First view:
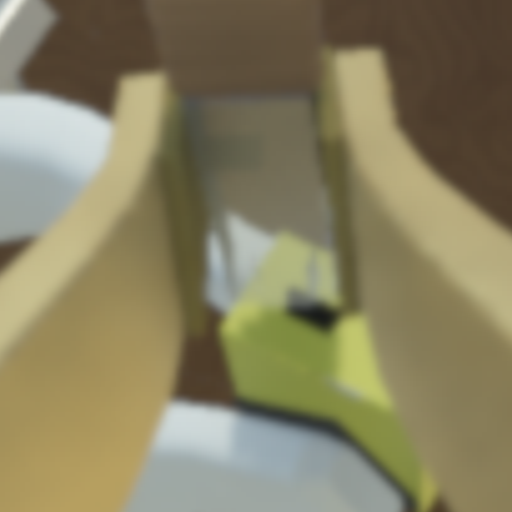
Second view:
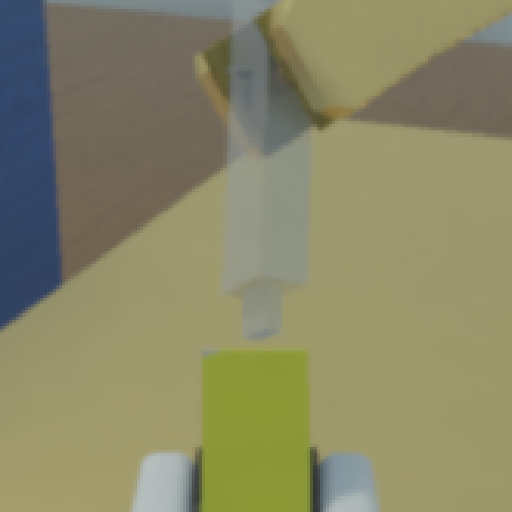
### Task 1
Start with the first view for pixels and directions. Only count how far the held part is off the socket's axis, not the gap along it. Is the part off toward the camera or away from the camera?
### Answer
away from the camera
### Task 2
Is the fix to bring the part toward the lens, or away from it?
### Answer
Toward the lens, 1.0 mm.
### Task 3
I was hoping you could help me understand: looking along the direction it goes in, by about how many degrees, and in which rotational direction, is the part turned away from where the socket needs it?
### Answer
29.3° counterclockwise
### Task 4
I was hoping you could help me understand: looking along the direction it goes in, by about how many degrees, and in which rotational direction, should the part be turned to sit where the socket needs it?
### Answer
29.3° clockwise
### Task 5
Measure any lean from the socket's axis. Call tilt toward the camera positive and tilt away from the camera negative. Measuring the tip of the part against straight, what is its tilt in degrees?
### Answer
-2.2°
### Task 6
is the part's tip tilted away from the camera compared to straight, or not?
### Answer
yes
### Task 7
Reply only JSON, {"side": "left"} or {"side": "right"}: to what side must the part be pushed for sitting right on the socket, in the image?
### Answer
{"side": "right"}
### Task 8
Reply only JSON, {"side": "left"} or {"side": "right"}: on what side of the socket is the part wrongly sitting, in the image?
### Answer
{"side": "left"}
